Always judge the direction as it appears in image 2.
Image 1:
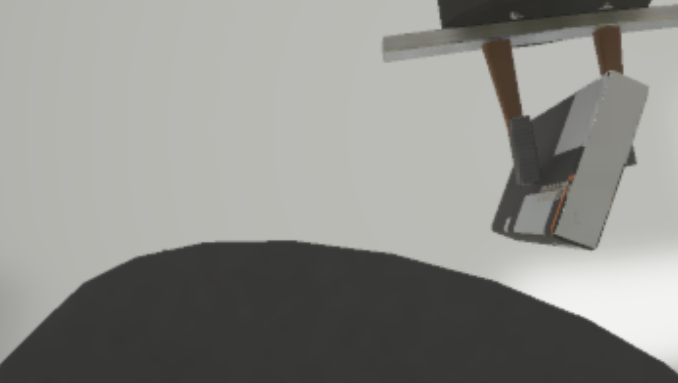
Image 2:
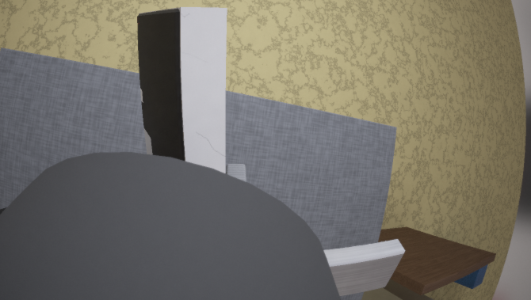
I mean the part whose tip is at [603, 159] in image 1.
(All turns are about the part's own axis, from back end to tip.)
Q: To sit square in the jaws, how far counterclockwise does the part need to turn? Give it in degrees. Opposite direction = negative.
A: -31
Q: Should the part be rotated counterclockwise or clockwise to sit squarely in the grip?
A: clockwise
